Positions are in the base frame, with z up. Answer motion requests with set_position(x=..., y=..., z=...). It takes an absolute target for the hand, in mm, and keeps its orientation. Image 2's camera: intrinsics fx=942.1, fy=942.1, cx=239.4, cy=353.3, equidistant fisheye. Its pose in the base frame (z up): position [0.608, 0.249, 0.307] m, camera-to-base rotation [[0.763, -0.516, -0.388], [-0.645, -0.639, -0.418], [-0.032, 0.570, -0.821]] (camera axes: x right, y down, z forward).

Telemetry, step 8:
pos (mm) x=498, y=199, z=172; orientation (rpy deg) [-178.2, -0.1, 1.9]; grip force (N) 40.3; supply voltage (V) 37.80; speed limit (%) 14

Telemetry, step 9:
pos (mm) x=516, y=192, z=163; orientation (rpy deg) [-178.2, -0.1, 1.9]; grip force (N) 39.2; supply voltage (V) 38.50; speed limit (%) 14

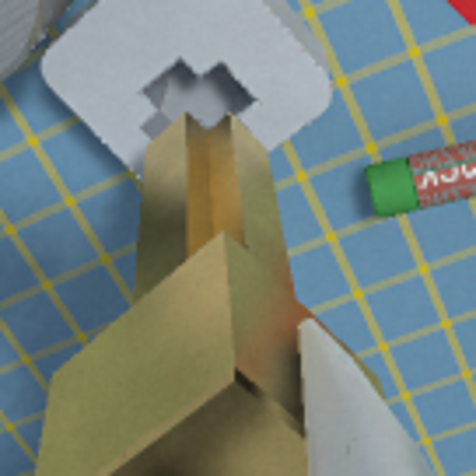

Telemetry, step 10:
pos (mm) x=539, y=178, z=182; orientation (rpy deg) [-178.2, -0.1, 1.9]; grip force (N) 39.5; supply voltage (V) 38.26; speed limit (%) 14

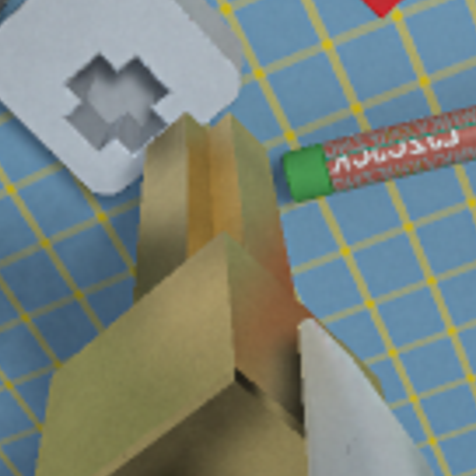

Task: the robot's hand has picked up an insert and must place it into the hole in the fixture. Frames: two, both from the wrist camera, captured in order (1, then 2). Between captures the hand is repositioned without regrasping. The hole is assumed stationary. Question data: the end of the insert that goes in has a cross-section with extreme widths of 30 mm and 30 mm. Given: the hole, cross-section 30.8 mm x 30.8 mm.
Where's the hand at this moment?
x=539, y=178, z=182
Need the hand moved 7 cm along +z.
set_position(x=539, y=178, z=252)
